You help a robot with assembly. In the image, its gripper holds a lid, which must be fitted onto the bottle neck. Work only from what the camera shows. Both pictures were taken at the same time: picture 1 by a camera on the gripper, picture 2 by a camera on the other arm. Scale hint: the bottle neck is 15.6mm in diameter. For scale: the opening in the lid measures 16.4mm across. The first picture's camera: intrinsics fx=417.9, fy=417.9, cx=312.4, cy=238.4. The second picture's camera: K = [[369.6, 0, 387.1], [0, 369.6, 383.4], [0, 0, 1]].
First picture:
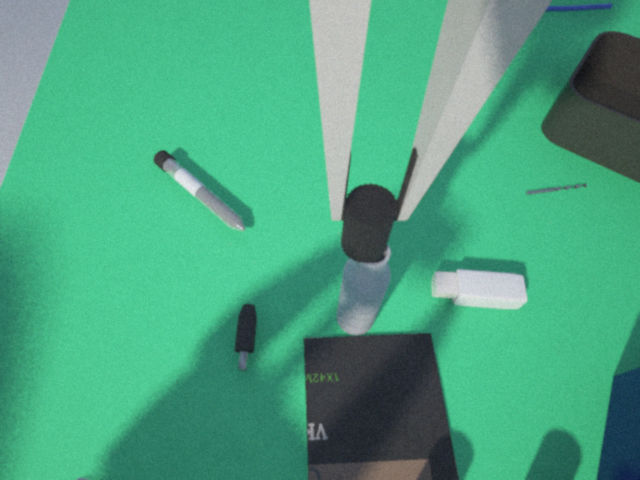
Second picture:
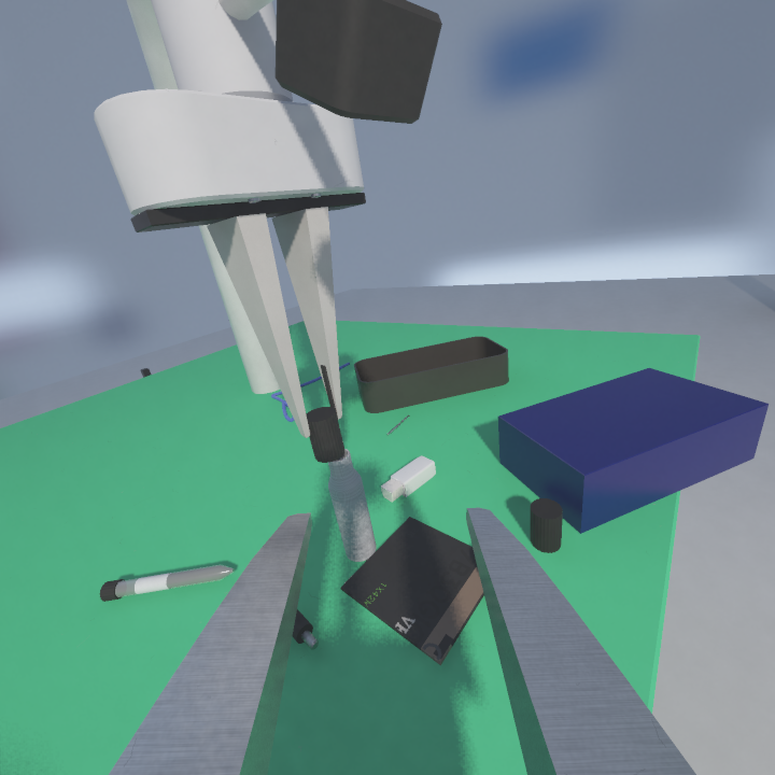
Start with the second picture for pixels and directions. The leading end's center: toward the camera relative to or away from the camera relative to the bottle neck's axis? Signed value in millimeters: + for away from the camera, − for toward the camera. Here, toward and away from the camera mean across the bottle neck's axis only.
-0.4
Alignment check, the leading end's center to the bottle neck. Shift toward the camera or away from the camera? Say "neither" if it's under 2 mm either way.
neither
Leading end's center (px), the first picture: (363, 243)
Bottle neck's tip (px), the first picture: (373, 250)
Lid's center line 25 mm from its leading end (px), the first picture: (370, 211)
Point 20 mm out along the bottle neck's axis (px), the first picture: (379, 226)
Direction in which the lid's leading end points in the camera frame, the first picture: [0.00, 0.51, 0.86]
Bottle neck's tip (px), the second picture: (338, 454)
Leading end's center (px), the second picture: (330, 453)
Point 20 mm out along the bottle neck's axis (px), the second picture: (332, 428)
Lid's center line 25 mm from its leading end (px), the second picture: (321, 420)
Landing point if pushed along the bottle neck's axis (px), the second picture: (330, 457)
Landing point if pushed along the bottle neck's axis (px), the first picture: (362, 246)
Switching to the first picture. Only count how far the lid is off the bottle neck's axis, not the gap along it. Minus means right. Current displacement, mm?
5.0 mm
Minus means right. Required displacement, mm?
-5.0 mm
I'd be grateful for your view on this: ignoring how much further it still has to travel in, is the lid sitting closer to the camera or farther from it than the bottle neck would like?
farther
